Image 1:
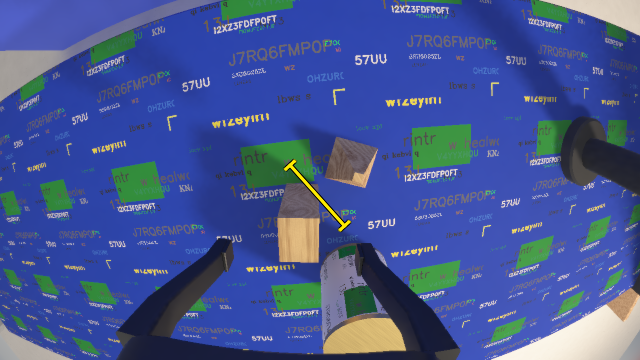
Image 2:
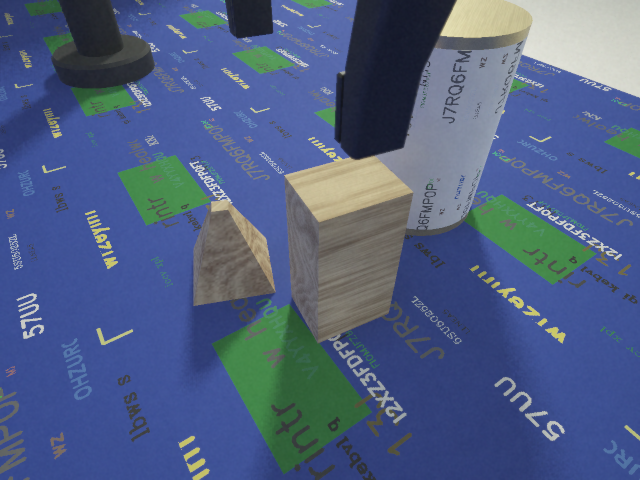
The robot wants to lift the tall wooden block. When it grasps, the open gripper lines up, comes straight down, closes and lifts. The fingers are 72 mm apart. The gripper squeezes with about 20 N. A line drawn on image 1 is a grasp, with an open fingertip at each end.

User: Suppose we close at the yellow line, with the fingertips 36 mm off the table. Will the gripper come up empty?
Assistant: Yes.
